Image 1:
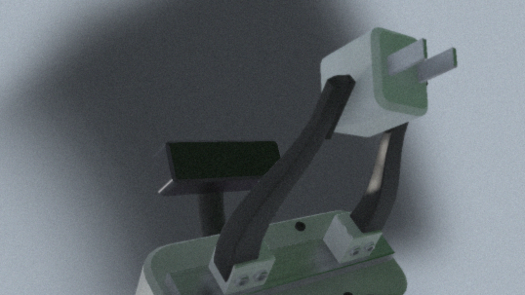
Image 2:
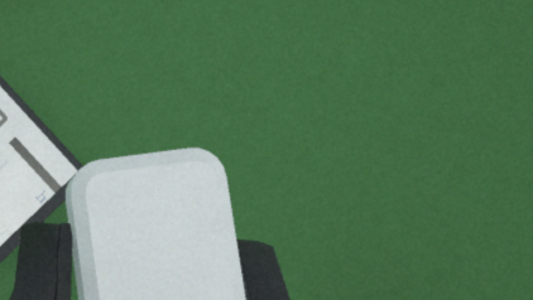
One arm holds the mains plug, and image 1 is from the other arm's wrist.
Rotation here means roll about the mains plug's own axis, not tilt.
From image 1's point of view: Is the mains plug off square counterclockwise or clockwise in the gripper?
Clockwise
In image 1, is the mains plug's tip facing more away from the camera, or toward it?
Toward
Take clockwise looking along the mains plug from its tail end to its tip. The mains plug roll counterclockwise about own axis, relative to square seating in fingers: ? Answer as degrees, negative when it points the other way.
12
